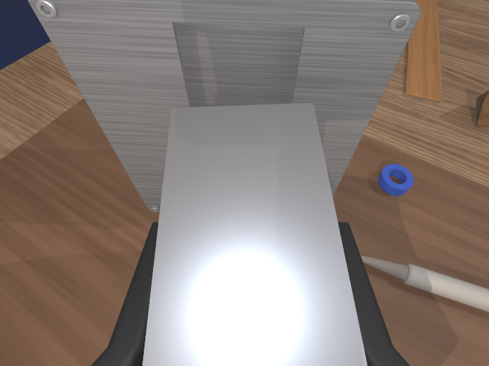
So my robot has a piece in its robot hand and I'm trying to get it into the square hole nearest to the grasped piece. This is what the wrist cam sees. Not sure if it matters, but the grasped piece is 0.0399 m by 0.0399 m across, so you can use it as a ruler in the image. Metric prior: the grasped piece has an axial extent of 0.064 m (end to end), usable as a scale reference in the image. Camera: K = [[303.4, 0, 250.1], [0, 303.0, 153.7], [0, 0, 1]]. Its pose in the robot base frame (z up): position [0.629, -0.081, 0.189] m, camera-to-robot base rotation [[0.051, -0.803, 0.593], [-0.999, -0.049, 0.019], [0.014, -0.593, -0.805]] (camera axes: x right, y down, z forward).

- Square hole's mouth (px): [239, 77]
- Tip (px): [243, 141]
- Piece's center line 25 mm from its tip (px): [246, 211]
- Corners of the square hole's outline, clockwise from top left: [172, 22], [304, 27], [289, 119], [191, 114]
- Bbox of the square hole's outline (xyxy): [172, 22, 304, 119]
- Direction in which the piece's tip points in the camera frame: [-0.05, -0.85, 0.52]
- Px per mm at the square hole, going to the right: 2.8
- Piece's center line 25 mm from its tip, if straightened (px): [238, 208]

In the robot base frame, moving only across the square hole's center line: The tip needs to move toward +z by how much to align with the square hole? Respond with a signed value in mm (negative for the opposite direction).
9.7

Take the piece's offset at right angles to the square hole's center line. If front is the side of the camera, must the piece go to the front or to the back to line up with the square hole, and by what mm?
To the front, 9.5 mm.

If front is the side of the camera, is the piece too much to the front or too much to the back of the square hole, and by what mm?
Too much to the back, 9.5 mm.

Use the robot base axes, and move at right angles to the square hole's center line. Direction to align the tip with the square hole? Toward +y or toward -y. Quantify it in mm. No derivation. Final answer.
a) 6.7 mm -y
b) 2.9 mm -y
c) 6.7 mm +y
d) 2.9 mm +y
d

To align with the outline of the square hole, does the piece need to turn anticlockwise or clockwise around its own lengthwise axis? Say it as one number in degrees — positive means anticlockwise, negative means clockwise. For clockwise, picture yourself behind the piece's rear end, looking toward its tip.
-1

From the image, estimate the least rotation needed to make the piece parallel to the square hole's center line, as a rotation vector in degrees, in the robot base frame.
[0, 5, -6]

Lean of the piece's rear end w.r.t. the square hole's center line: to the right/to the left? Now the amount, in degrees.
6° right

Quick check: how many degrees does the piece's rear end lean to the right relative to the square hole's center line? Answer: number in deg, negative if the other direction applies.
6

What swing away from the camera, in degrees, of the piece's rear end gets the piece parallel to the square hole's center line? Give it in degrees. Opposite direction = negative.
-4

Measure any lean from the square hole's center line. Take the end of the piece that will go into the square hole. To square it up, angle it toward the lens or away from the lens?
Away from the lens

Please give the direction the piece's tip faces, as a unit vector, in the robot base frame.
[0.99, 0.10, 0.08]
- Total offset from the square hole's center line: 10.1 mm
